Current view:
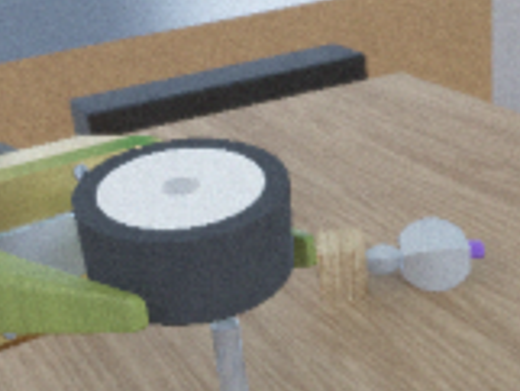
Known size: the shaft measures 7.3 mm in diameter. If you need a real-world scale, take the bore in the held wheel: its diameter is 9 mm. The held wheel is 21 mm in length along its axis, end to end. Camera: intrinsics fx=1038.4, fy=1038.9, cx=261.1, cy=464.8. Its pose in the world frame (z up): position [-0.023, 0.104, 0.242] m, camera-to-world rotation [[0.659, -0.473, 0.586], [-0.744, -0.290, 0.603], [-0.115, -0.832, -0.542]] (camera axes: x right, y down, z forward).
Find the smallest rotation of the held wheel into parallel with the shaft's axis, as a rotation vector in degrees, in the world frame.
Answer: [-8, 5, 0]

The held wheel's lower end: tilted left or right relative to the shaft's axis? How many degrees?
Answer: 1 degree left

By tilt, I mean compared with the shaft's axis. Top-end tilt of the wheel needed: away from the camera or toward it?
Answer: The top end needs tilting 9° away from the camera.

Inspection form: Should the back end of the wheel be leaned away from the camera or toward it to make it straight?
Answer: The back end should be leaned 9° away from the camera.

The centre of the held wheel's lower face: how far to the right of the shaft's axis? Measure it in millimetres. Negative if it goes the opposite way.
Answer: -5.9

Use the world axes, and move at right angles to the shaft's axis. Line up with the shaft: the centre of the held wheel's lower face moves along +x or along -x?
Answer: +x

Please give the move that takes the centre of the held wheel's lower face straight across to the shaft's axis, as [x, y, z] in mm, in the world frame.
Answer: [4.5, -3.7, 0.0]

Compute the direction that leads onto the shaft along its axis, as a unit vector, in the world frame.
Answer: [0.00, 0.00, -1.00]

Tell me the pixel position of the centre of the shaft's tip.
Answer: [223, 319]

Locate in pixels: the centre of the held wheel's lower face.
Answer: [191, 268]

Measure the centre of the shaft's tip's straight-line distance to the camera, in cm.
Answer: 25.8 cm

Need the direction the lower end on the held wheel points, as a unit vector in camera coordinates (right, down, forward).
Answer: [0.07, 0.74, 0.67]

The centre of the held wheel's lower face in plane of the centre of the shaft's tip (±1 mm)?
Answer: No

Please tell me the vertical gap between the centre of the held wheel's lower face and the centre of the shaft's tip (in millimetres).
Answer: 14.5

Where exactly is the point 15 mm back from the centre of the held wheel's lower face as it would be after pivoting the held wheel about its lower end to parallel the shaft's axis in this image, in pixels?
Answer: [181, 207]

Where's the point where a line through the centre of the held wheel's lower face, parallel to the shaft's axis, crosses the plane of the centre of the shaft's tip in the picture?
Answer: [200, 324]
